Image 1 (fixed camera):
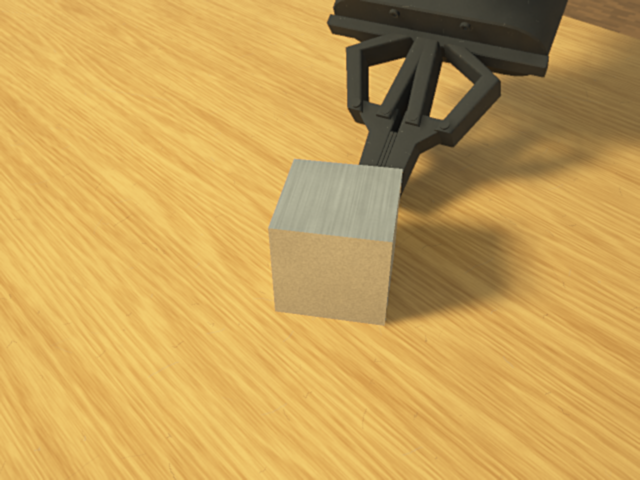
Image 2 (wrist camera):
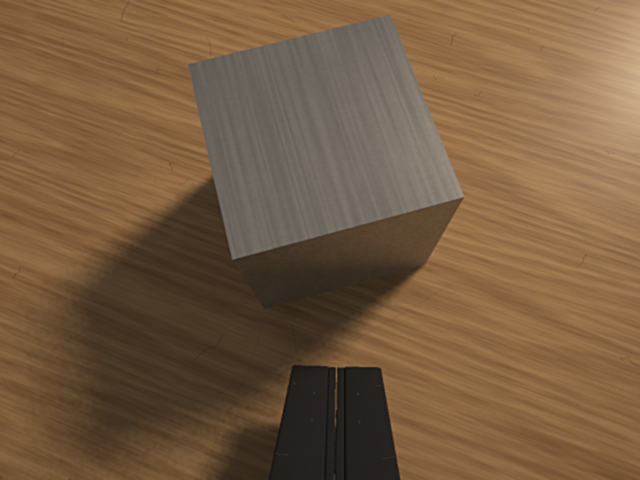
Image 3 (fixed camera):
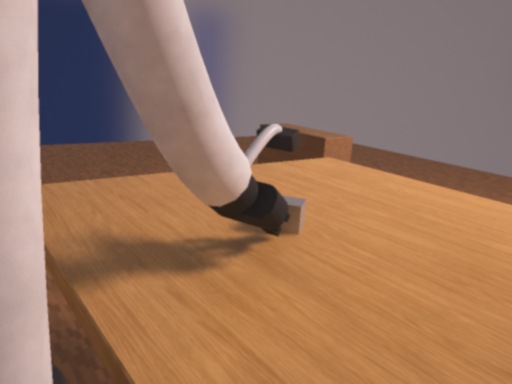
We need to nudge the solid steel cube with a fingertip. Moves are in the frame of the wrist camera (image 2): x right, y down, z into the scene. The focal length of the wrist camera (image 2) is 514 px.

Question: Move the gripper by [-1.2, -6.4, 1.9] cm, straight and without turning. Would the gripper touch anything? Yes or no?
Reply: Yes
